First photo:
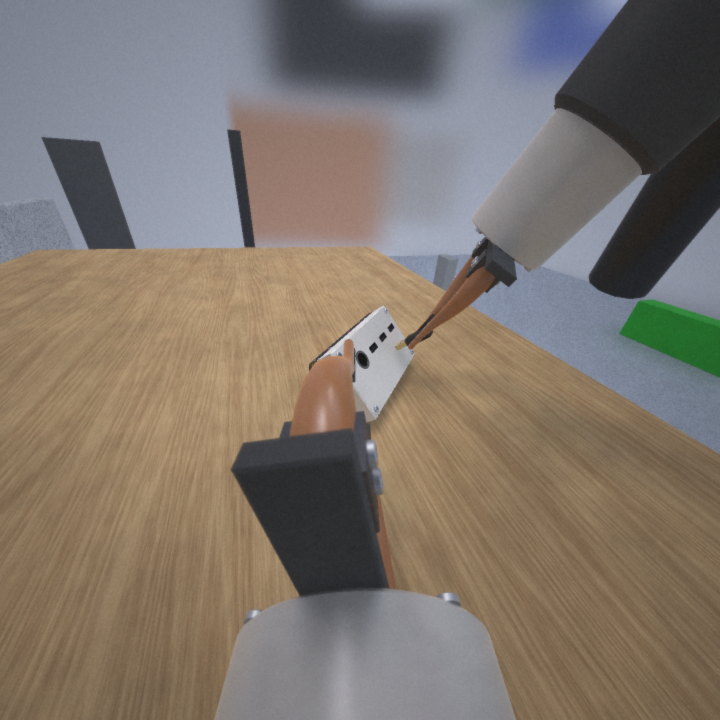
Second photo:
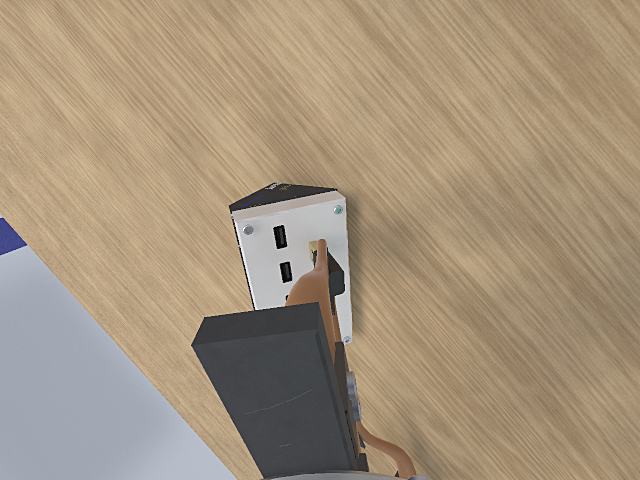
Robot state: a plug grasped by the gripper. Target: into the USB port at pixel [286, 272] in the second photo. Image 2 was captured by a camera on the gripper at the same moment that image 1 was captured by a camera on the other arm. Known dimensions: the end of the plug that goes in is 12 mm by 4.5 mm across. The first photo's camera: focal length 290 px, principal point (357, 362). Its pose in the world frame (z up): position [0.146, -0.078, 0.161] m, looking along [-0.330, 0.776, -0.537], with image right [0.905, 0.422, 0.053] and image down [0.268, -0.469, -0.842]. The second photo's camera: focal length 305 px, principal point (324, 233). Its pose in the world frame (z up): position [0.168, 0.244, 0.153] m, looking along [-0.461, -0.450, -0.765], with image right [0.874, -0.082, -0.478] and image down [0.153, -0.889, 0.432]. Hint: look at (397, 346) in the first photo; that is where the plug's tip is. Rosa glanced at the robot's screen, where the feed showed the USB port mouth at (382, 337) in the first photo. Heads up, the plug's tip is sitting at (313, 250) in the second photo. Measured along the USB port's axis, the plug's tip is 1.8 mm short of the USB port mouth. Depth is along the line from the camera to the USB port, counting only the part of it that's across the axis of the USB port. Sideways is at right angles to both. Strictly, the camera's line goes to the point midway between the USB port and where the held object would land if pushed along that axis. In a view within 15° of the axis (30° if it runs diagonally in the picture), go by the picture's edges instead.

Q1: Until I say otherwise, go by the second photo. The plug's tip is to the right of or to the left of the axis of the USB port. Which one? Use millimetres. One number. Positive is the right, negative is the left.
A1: +19.3

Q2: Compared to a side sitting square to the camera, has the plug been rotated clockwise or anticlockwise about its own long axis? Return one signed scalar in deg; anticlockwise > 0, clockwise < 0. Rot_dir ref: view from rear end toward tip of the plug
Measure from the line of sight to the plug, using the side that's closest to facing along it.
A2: -26

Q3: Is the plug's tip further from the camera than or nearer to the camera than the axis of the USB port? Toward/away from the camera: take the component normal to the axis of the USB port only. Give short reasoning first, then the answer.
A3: The second photo: tip at (313, 250), USB port at (286, 272)
The first photo: tip at (397, 346), USB port at (382, 337)
Let g be the gap along the axis, d the offset away from the second photo's camera, and s the offset to the right in the second photo
s ≈ 19.3 mm
In the second photo it looks -4.5 mm out along the axis: 0.56 g + 0.82 d - 0.08 s = -4.5
In the first photo it looks 8.5 mm out along the axis: 0.86 g - 0.44 d + 0.25 s = 8.5
Solving: g = 1.8 mm, d = -4.8 mm
=> nearer

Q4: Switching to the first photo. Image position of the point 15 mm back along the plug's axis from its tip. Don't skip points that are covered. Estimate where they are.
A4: (410, 340)

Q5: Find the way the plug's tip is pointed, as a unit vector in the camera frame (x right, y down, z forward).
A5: [-0.72, 0.35, 0.60]

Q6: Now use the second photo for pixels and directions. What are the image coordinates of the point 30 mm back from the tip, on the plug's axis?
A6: (333, 278)

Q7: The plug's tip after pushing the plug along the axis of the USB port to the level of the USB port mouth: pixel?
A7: (312, 248)

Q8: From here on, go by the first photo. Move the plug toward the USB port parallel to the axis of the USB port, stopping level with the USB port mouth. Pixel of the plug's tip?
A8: (396, 347)

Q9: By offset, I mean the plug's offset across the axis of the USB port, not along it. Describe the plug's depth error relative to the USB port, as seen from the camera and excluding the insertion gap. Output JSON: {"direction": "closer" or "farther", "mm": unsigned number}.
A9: {"direction": "farther", "mm": 14.1}

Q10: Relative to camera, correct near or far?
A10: Near
